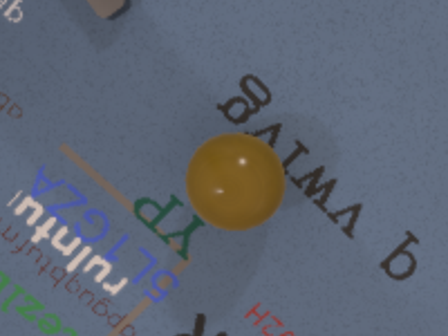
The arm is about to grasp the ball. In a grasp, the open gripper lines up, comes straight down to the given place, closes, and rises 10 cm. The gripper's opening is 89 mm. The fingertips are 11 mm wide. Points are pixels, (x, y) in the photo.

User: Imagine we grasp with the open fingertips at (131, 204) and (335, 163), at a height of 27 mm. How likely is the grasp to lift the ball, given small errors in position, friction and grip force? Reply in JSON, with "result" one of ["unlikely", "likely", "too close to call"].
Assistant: {"result": "too close to call"}
